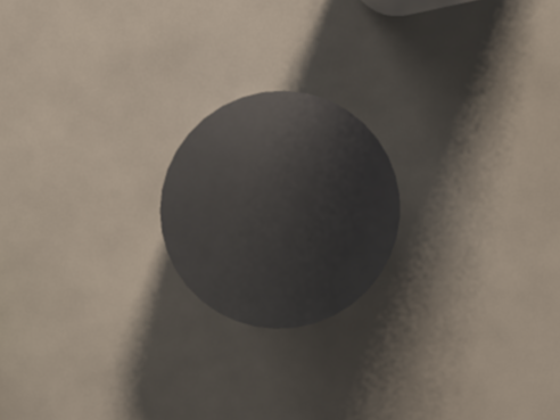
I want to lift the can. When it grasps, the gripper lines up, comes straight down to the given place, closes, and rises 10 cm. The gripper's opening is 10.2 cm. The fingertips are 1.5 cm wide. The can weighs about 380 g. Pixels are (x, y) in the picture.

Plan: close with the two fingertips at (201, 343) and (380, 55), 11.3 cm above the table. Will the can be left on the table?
Yes.
